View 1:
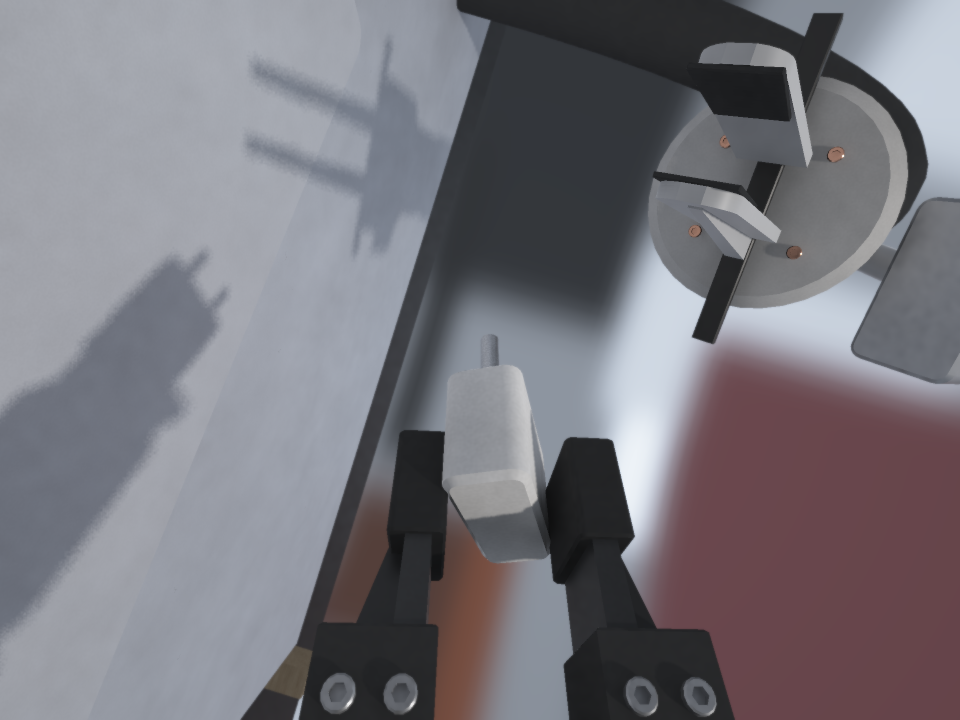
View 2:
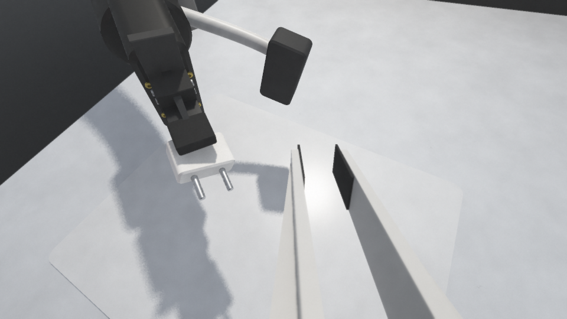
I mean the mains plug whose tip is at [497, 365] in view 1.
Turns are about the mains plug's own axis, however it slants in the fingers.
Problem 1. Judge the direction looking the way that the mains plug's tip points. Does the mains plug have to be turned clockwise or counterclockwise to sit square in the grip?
Clockwise
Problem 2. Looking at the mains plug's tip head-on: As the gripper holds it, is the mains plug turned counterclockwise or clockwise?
Clockwise
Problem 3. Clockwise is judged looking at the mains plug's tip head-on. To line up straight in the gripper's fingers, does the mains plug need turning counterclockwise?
Yes
